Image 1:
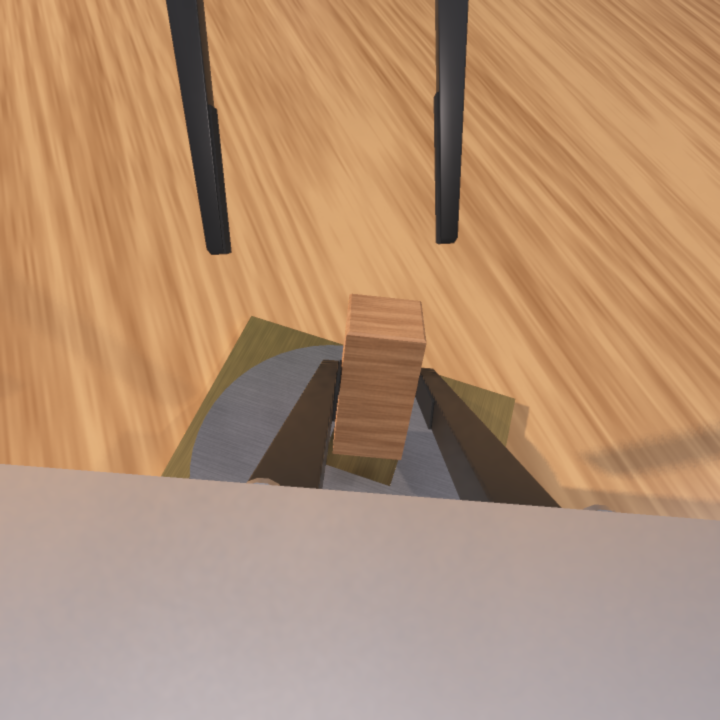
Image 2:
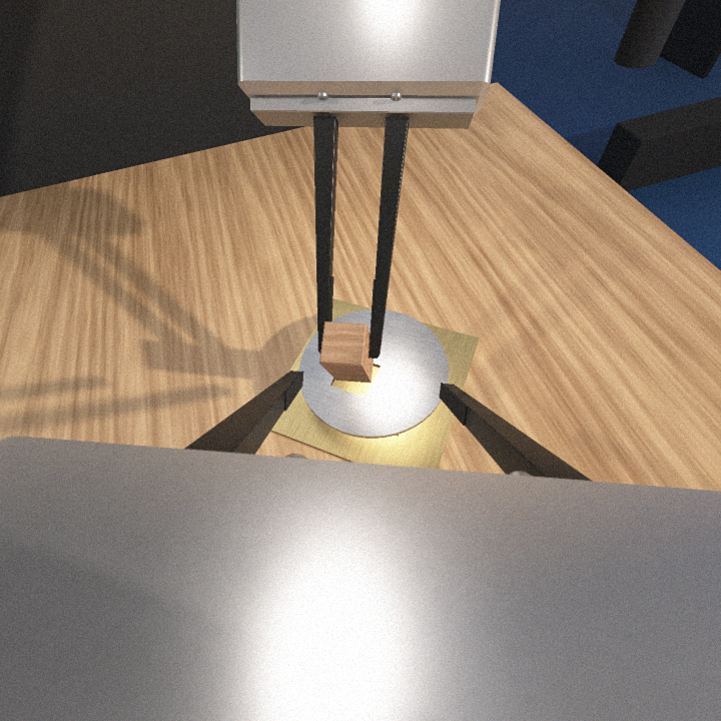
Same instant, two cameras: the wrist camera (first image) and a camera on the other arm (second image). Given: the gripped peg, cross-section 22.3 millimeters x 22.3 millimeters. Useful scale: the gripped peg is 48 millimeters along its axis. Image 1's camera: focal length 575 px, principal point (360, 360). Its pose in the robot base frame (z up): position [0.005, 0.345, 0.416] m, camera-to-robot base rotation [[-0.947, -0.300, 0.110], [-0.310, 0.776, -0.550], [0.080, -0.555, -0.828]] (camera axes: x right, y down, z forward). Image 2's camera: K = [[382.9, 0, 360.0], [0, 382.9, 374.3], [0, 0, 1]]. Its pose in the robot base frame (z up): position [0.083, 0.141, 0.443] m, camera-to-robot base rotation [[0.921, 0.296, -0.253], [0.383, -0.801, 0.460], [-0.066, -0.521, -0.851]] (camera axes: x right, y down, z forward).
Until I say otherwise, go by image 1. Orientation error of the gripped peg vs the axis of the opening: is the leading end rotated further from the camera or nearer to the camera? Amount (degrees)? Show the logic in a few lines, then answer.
Leading end at (367, 434)
30 mm back along its center line: (378, 364)
If it were straight, that would be at (376, 389)
The difference has a component of 28.0 px further from the camera
At about 2.78 px/mm, that's 28.0 / 2.78 = 10.1 mm
Its top leans asin(10.1 / 30) = 20° that way, so its leading end points nearer to the camera
Answer: 20° nearer
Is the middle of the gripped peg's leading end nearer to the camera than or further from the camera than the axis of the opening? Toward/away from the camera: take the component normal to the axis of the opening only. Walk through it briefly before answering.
Image 1: leading end at (367, 434), opening at (366, 442)
Image 2: leading end at (355, 364), opening at (355, 375)
Let g be the gap along the axis, d the offset away from image 1's camera, and s the offset to the right in image 1
s ≈ -0.2 mm
In image 1 it looks 2.8 mm out along the axis: 0.44 g + 0.9 d = 2.8
In image 2 it looks 6.7 mm out along the axis: 0.53 g - 0.79 d + 0.33 s = 6.7
Solving: g = 10.1 mm, d = -1.8 mm
Answer: Nearer
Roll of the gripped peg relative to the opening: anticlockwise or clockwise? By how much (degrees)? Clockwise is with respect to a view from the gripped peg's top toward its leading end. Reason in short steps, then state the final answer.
Across its leading end, its midline runs from (336, 431) to (397, 437)
Matched to the opening, that would run from (337, 426) to (396, 442)
So it's rolled about 15° anticlockwise
Answer: 15° anticlockwise
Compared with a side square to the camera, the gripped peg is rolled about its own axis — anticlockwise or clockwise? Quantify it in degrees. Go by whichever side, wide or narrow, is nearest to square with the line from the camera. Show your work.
Across its leading end, its midline runs from (336, 431) to (397, 437)
Square to the camera, that would run from (336, 429) to (397, 439)
So it's rolled about 6° anticlockwise
Answer: 6° anticlockwise
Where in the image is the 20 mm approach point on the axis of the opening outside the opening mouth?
(371, 416)
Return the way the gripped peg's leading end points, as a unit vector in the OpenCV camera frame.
[-0.11, 0.80, 0.59]
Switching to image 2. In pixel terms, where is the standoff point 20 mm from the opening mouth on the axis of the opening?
(353, 358)
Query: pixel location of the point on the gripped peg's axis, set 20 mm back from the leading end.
(351, 356)
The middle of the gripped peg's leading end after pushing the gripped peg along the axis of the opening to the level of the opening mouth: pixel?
(356, 373)
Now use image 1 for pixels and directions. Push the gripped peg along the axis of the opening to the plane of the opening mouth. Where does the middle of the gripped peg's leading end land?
(364, 447)
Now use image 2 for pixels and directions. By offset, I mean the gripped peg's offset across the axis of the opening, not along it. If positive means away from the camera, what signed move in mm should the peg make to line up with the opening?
-1.6 mm
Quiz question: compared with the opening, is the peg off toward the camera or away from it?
Away from it
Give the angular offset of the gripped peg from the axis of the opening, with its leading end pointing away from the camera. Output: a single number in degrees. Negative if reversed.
19
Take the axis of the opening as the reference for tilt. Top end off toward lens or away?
toward
